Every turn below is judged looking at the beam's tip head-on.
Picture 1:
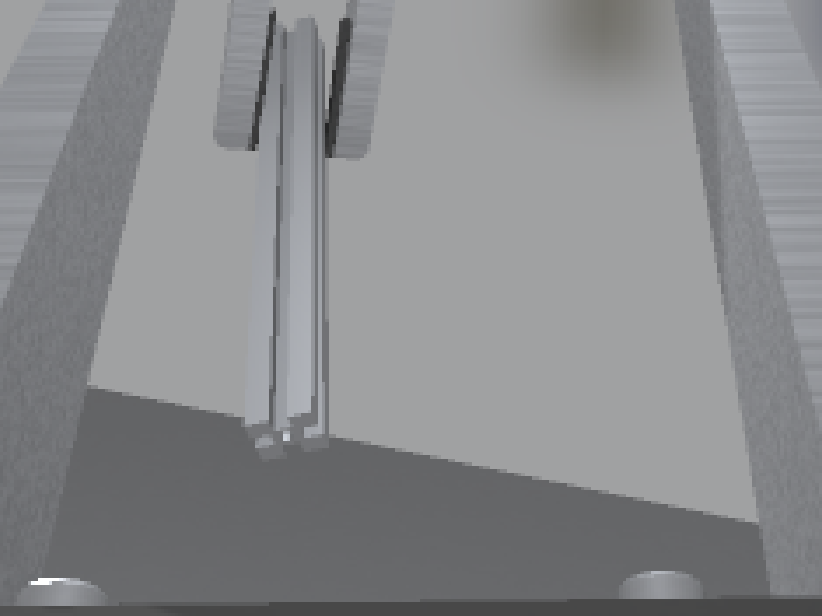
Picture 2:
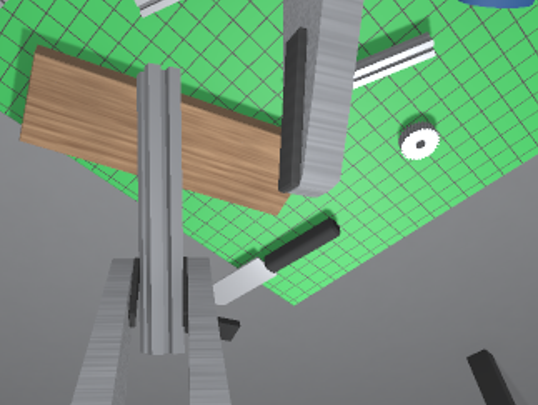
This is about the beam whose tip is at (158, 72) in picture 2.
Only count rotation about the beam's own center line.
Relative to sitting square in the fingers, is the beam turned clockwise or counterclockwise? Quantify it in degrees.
25° counterclockwise
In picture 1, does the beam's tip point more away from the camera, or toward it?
Toward
